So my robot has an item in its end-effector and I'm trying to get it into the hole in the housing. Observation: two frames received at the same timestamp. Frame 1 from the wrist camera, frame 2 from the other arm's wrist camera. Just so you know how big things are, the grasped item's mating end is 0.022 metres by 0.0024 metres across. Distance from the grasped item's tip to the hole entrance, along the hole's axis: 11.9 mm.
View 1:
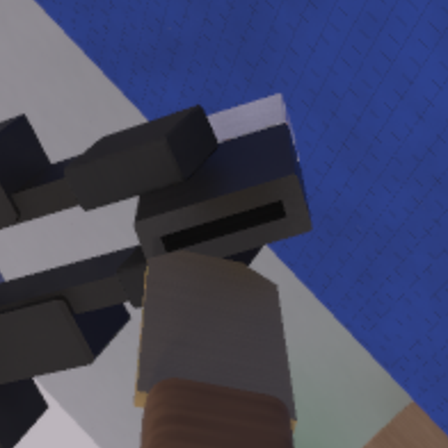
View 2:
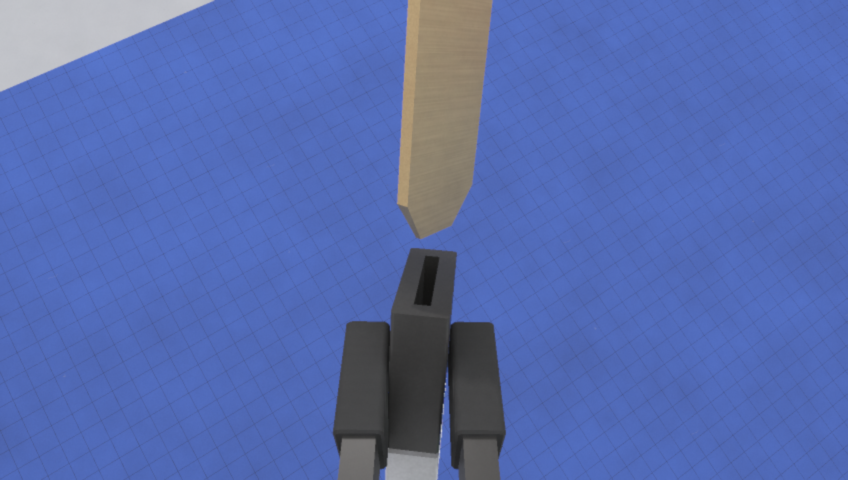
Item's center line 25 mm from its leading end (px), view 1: [213, 321]
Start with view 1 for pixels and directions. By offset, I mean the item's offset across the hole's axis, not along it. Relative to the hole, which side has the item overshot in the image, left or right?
Left
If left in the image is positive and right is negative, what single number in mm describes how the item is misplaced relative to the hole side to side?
+2.1 mm
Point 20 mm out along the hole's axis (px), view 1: [223, 268]
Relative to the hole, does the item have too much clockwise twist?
Yes.
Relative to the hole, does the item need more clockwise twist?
No.
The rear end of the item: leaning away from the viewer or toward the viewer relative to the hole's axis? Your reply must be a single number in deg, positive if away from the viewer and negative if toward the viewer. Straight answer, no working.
0.7
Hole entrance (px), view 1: [223, 226]
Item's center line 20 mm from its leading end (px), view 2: [442, 131]
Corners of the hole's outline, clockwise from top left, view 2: [425, 255], [439, 256], [431, 306], [413, 304]
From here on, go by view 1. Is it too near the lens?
No
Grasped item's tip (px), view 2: [434, 231]
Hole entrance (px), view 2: [427, 278]
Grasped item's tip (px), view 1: [211, 259]
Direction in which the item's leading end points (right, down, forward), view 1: [-0.06, -0.52, 0.85]
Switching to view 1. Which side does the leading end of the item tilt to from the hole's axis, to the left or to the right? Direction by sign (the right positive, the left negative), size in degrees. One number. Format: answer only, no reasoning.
-0.9
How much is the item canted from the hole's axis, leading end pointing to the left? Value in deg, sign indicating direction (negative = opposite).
0.9
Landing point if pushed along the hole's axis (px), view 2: [430, 284]
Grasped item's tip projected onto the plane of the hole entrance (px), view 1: [211, 235]
